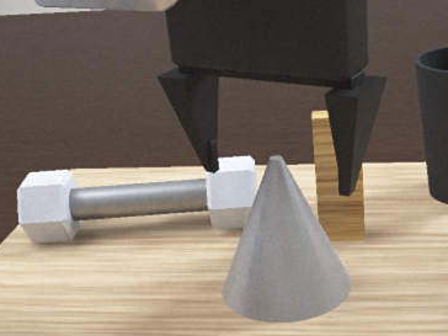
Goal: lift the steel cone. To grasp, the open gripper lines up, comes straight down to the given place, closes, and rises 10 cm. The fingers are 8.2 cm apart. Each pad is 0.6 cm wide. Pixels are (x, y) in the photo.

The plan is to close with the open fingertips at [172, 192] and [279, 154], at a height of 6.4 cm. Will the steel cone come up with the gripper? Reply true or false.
false
